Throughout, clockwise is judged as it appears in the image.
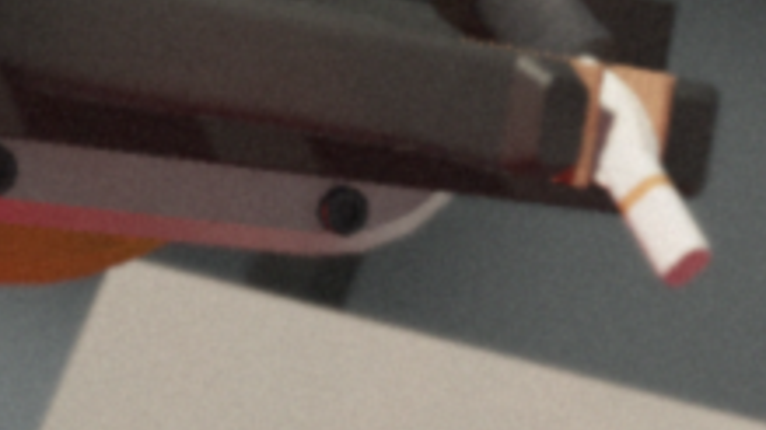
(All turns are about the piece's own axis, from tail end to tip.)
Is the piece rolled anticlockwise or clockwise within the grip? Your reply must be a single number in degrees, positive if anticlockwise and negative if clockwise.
-26.3
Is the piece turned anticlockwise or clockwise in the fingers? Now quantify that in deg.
clockwise, 26.3°
